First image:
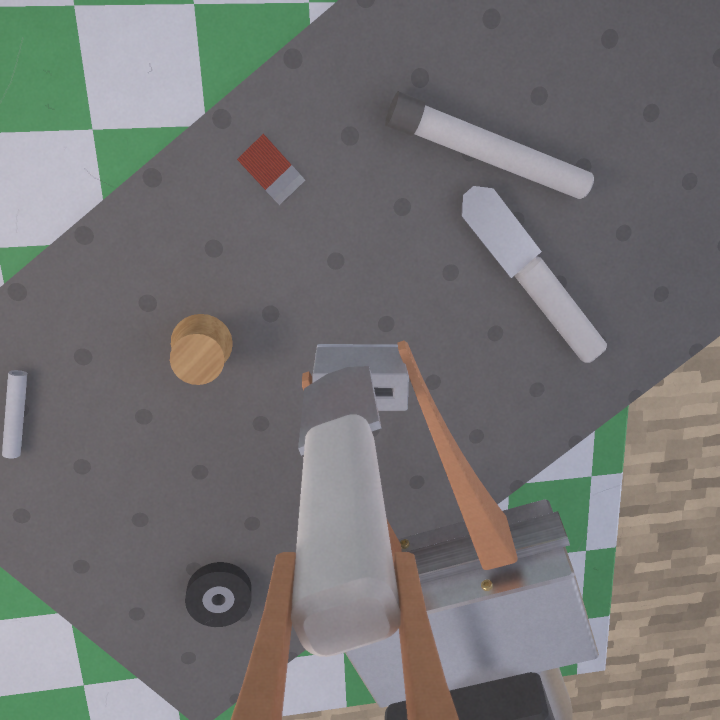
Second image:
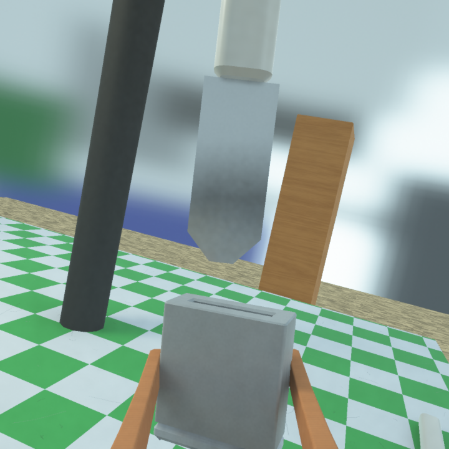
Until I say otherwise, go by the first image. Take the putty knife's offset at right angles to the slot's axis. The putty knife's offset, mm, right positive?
-7.6 mm
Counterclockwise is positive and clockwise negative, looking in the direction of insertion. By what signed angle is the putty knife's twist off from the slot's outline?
+19.8°
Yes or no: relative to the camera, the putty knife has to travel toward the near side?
No
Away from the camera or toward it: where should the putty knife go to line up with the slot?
Away from it
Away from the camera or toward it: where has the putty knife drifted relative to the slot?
Toward it
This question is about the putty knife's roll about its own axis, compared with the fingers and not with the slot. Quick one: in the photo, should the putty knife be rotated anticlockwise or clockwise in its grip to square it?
It should be rotated clockwise in its grip.
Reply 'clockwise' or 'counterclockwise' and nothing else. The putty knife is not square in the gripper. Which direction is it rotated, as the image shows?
counterclockwise
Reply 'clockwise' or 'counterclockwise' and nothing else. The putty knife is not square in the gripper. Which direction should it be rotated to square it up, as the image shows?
clockwise
